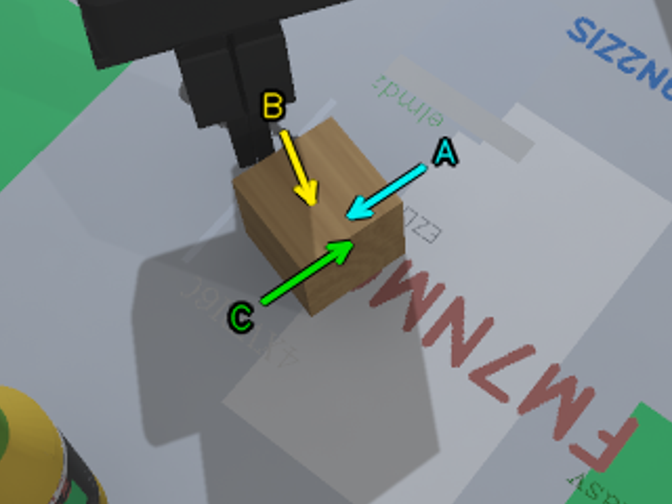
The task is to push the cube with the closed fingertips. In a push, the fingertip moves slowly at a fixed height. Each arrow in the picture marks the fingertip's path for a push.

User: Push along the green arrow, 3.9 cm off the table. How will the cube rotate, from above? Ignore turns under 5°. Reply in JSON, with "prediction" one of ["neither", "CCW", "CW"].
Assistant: {"prediction": "CCW"}

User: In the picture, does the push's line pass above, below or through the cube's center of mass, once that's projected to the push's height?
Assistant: Below it

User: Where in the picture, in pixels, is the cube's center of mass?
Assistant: [321, 217]

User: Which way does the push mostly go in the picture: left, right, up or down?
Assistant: right

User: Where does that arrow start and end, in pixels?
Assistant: From [264, 301] to [348, 244]
